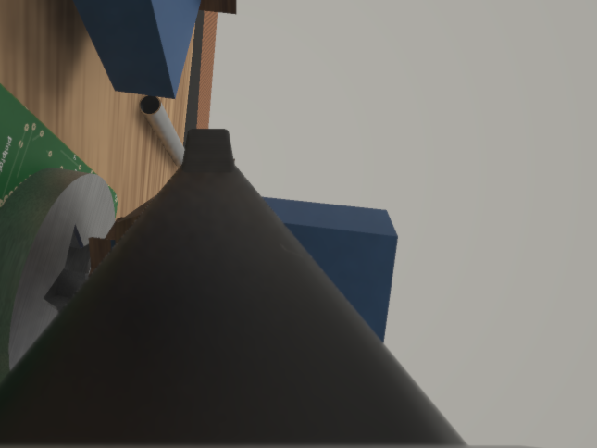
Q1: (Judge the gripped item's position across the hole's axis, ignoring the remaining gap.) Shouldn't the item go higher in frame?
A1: No
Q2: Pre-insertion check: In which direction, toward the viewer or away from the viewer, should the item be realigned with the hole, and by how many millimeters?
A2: Toward the viewer, 2 mm
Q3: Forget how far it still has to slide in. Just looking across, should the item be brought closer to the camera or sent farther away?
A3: closer
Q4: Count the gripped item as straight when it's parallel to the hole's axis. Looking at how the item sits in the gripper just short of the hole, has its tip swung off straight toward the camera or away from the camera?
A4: Its tip has swung 8° away from the camera.
